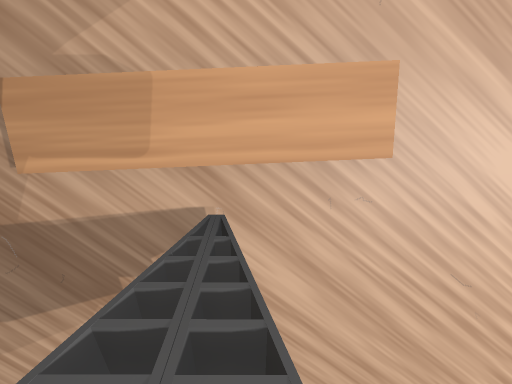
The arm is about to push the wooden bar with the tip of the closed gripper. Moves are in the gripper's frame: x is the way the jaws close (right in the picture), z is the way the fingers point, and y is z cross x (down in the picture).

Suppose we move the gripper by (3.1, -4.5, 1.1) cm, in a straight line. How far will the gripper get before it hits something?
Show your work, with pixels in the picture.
Path of the gripper's tip: (217, 225) to (279, 133)
Height above the table: 1.1 cm to 1.1 cm
After 3.1 cm, a finger hits the wooden bar at (245, 163).
Answer: About 3.1 cm
